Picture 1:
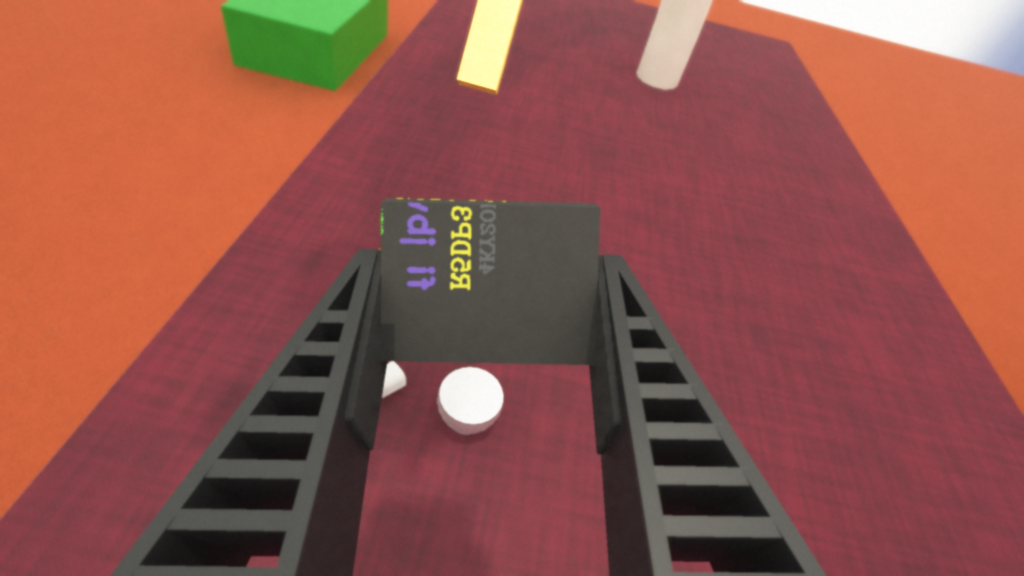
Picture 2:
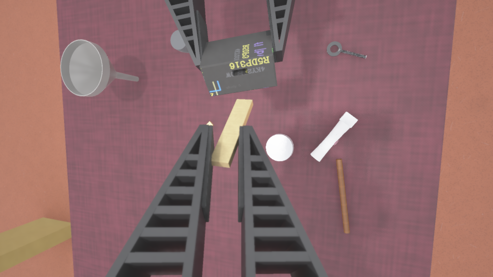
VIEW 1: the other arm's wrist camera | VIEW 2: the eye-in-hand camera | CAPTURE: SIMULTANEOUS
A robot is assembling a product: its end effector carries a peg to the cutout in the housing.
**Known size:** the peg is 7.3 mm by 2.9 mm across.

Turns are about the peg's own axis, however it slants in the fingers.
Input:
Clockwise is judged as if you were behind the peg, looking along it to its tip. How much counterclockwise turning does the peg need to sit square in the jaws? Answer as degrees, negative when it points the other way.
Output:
-13
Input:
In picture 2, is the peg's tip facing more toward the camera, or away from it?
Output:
away
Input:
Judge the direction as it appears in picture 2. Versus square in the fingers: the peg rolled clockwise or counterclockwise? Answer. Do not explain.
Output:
counterclockwise
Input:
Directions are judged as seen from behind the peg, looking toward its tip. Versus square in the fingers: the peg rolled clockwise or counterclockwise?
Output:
counterclockwise
